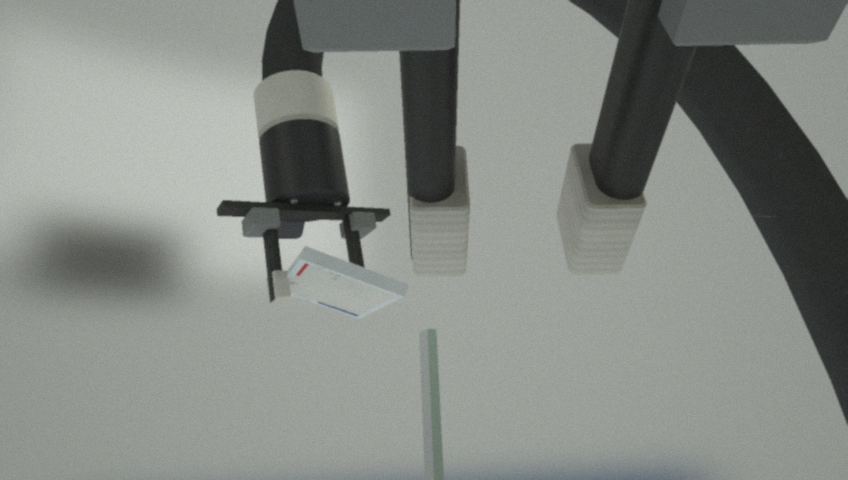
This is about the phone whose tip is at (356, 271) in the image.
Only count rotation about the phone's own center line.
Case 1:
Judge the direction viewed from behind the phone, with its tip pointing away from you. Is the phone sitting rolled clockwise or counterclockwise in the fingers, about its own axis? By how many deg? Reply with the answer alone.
counterclockwise, 24°

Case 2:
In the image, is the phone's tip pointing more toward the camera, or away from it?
toward
